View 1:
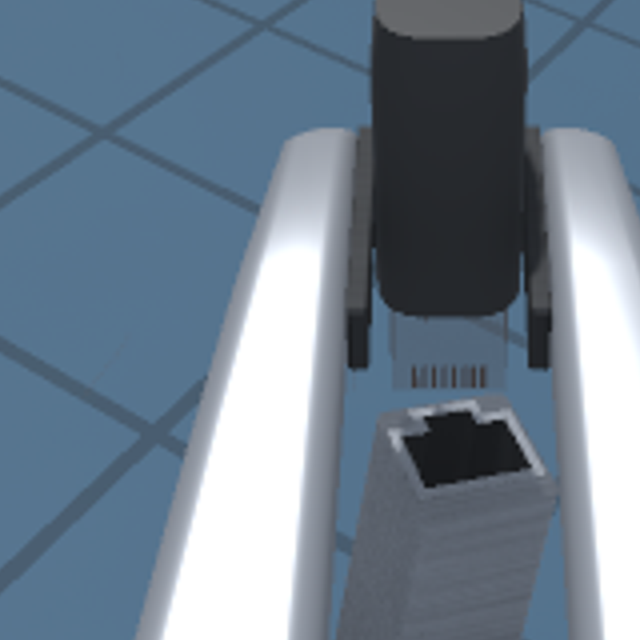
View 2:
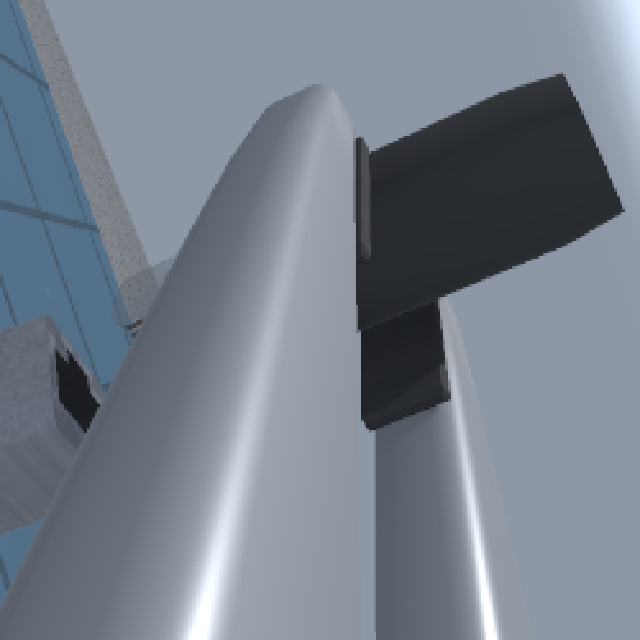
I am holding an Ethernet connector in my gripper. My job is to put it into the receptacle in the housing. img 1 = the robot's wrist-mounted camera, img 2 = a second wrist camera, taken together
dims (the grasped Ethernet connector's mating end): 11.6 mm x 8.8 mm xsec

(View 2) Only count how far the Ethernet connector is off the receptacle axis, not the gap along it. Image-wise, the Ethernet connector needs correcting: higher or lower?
Lower
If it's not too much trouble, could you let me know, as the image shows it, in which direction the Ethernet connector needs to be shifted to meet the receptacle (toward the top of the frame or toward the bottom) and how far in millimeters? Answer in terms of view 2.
Toward the bottom of the frame, 4.3 mm
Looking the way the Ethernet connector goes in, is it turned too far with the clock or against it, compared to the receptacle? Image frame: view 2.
With it
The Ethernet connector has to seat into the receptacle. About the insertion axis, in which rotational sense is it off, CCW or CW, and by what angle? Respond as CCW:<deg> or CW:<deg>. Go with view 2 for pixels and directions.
CW:22
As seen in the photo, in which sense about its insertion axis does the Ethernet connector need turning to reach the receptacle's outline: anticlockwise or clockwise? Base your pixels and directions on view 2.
anticlockwise
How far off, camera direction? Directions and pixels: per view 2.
1.2 mm too far from the camera.
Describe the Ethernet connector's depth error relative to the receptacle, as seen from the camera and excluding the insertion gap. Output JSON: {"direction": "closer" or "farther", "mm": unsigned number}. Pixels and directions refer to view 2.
{"direction": "farther", "mm": 1.2}
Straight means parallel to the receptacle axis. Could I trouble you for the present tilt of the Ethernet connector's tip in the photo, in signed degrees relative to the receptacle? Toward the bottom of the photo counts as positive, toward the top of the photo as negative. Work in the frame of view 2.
+3°
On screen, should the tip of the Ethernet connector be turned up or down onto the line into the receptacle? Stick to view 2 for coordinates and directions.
up
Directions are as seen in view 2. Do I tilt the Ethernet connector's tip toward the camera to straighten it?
Yes.
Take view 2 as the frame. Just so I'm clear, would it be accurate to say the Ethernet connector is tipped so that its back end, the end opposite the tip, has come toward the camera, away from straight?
Yes
